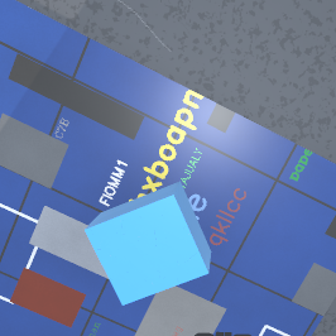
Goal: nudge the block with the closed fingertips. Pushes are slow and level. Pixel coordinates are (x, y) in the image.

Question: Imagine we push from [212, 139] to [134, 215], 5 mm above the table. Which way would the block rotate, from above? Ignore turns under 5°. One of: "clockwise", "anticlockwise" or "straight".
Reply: anticlockwise
